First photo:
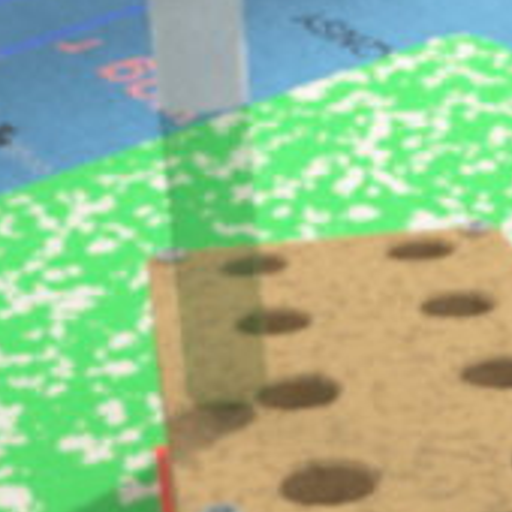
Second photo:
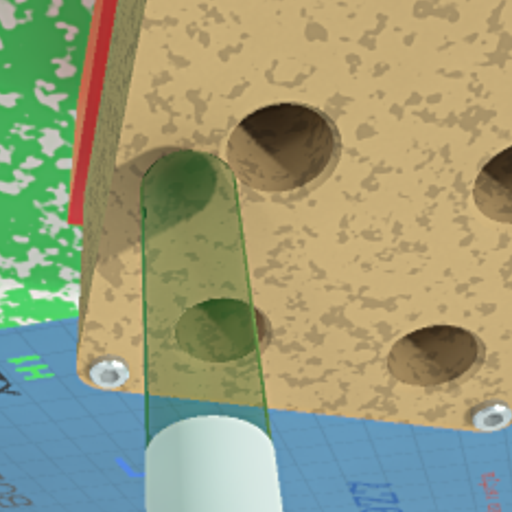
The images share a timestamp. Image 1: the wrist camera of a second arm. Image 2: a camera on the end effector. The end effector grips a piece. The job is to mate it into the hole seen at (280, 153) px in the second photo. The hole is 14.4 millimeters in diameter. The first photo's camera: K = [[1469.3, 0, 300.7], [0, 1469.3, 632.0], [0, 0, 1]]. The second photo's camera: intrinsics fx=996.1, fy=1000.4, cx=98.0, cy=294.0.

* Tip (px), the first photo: (227, 397)
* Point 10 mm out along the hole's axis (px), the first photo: (292, 333)
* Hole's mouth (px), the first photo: (295, 391)
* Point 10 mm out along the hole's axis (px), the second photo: (289, 199)
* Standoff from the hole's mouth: 2 mm
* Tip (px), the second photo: (188, 185)
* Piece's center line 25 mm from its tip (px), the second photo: (198, 314)
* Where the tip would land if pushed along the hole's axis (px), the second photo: (187, 175)
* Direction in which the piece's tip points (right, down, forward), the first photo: [0.05, 0.85, 0.52]
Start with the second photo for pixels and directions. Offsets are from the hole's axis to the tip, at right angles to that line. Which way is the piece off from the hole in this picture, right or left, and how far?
Left, 13 mm
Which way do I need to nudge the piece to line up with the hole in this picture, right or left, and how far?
Right, 13 mm
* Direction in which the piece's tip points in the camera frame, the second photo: [0.02, -0.68, 0.73]
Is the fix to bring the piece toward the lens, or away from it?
Toward the lens, 1 mm.
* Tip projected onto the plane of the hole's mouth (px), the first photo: (228, 410)
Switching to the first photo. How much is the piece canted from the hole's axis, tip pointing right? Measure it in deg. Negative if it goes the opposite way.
0
